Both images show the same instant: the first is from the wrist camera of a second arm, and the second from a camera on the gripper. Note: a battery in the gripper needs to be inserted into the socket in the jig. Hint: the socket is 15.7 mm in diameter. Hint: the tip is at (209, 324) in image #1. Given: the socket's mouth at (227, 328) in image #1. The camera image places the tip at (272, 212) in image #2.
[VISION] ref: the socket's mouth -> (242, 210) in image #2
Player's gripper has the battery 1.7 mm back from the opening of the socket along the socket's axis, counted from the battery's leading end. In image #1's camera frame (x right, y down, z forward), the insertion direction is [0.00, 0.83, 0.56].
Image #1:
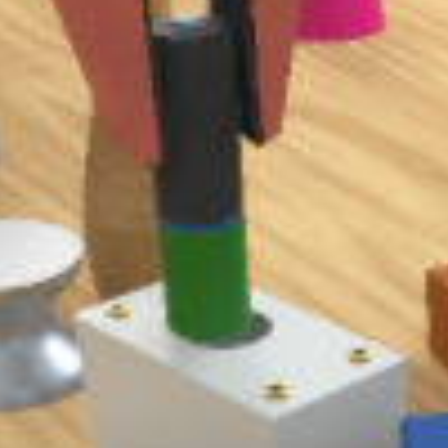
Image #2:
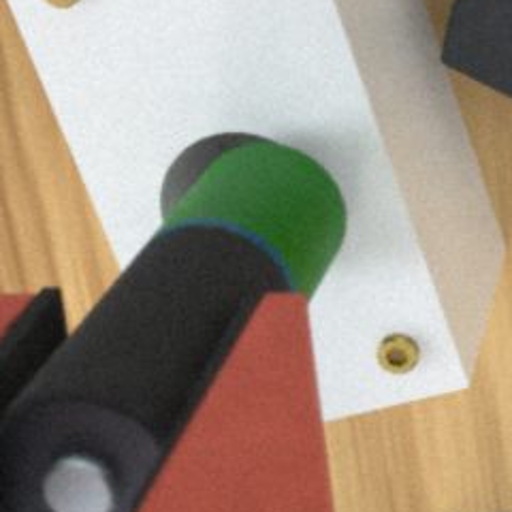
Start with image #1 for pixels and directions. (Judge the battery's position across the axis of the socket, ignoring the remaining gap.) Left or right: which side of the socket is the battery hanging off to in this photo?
left
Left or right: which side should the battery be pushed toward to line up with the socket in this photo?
right
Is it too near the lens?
Yes
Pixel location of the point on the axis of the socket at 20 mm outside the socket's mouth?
(216, 217)
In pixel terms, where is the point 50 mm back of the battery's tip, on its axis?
(186, 25)
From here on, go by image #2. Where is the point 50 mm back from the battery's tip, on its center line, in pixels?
(84, 484)
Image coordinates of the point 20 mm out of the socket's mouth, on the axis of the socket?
(185, 297)
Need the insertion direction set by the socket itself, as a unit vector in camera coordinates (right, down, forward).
[0.01, -0.38, 0.92]
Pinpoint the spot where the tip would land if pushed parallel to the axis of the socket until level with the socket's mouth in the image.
(276, 206)
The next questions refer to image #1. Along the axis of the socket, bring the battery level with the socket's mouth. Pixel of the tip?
(210, 333)
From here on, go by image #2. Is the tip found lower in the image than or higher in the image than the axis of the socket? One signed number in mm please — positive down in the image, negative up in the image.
-0.4
